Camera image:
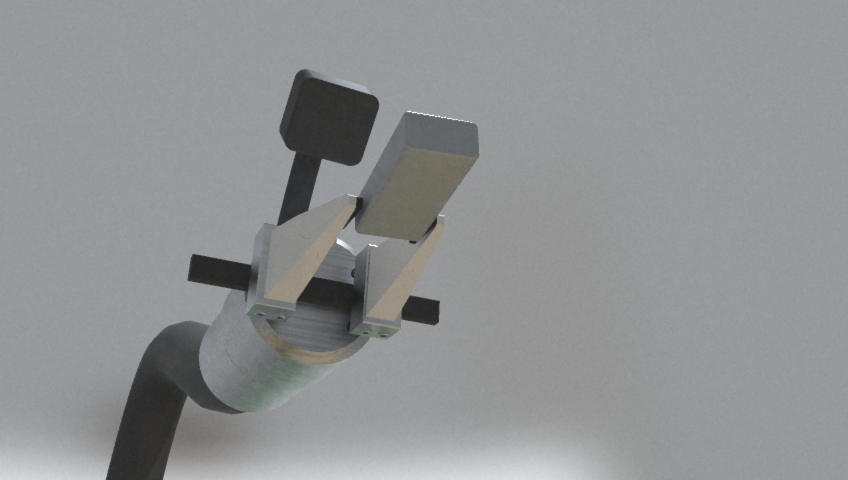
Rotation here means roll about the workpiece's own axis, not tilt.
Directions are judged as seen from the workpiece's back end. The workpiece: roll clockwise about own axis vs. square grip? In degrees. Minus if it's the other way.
2

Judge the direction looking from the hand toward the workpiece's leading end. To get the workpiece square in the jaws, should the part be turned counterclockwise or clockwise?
Counterclockwise
